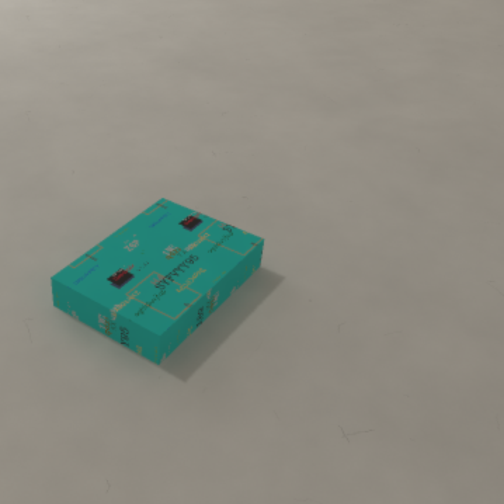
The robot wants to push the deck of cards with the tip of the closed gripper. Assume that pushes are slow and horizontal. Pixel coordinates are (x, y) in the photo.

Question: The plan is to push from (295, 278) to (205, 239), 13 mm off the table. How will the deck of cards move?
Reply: It slides, and turns counterclockwise by about 35° (seen from above).
